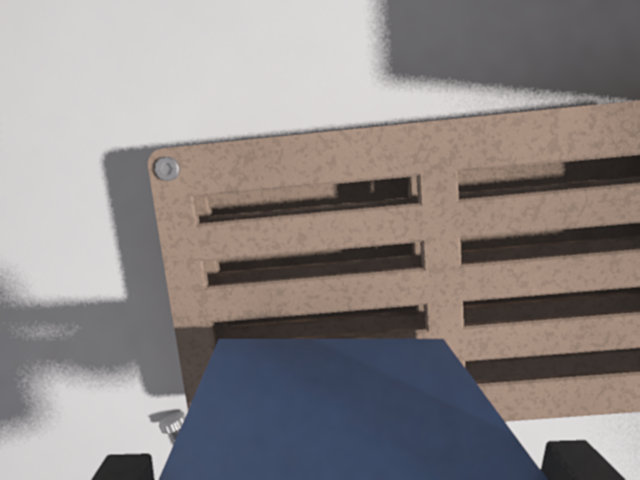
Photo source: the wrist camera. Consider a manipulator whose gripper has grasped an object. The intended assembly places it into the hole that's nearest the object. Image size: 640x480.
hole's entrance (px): (318, 326)
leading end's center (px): (331, 350)
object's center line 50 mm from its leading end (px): (349, 470)
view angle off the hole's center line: 21 deg
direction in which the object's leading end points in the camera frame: [-0.03, -0.20, 0.98]
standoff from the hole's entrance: 8 mm
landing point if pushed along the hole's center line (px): (331, 338)
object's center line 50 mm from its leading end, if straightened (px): (333, 468)
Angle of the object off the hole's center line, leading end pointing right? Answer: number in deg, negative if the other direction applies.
-3
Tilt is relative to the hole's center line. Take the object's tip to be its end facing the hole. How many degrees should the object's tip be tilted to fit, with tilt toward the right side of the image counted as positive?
3°
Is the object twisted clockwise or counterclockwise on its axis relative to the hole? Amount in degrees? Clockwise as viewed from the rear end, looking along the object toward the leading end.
clockwise, 6 deg
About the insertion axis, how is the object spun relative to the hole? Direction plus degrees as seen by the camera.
CW 6°
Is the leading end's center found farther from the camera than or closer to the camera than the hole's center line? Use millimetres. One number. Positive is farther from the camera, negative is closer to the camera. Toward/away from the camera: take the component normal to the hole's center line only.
3
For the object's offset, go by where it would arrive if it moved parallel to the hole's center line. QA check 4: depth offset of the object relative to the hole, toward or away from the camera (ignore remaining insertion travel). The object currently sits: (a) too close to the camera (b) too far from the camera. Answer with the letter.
b
